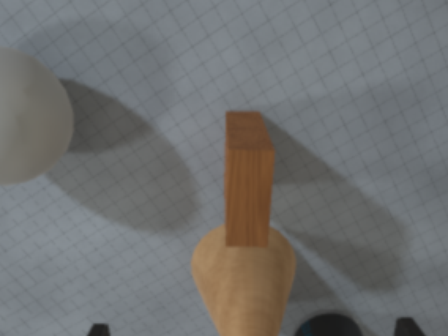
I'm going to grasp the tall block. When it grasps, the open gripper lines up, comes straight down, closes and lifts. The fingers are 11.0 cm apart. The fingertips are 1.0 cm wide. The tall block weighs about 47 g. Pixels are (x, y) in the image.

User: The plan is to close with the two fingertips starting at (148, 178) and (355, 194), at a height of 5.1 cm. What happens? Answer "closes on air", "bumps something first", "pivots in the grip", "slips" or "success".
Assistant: success
